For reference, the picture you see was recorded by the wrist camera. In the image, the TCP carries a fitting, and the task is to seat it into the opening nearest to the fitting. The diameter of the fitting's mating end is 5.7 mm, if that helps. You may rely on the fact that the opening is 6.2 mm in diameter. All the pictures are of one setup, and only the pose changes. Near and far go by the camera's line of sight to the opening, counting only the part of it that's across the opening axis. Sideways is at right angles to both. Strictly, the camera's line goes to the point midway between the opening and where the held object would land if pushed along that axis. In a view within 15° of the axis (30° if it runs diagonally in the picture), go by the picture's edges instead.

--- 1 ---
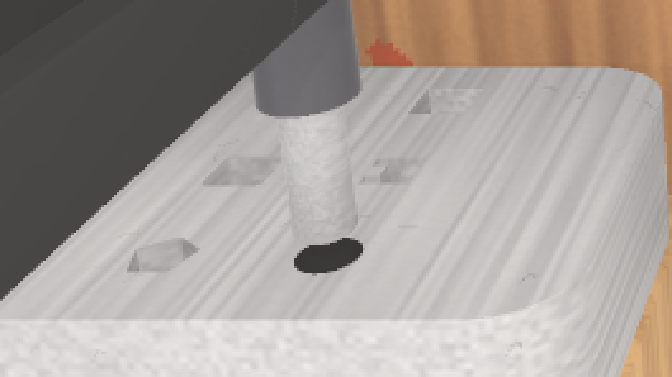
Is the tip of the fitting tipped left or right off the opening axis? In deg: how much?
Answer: 0 degrees

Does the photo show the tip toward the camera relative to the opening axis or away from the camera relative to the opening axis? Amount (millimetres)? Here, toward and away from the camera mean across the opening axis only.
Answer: 0 mm

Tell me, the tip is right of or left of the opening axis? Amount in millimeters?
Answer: 0 mm
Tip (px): (325, 229)
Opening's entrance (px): (328, 255)

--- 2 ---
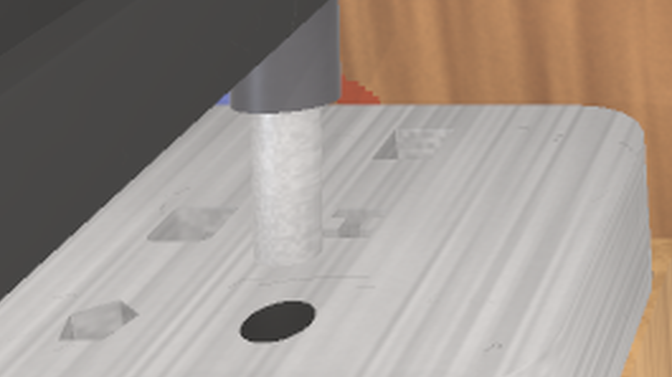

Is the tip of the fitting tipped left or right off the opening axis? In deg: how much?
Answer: Left, 6 degrees

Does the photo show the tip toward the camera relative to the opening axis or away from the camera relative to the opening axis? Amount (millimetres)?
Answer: Away, 3 mm

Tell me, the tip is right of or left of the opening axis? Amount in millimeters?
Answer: Right, 1 mm
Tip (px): (288, 255)
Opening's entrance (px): (278, 321)

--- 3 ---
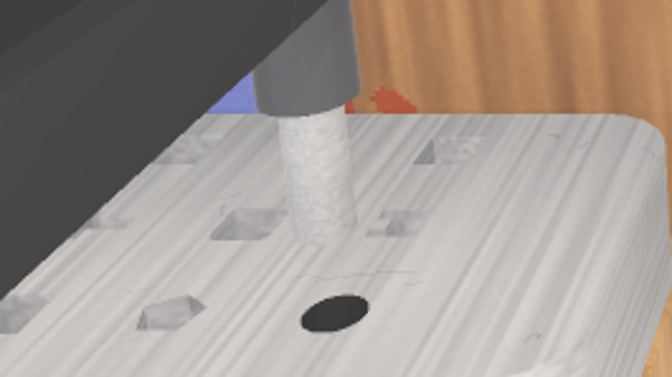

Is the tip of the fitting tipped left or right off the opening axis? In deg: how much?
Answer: 0 degrees

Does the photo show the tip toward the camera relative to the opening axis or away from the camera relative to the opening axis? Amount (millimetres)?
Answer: 0 mm

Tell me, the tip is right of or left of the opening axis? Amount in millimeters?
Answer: 0 mm
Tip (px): (325, 229)
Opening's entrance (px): (335, 313)

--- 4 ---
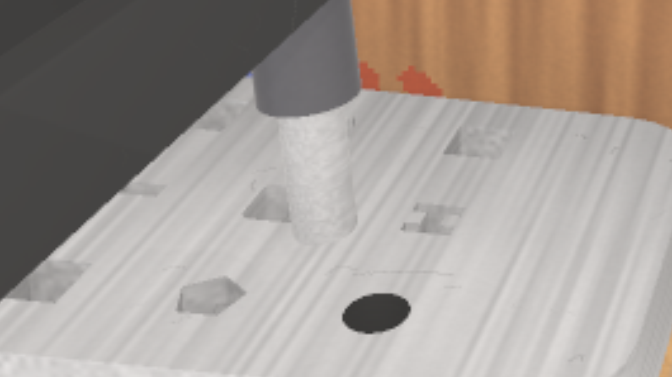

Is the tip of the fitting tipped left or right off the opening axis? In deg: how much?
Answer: Right, 6 degrees

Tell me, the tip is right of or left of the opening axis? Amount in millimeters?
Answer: Left, 5 mm
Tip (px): (325, 229)
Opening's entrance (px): (376, 312)
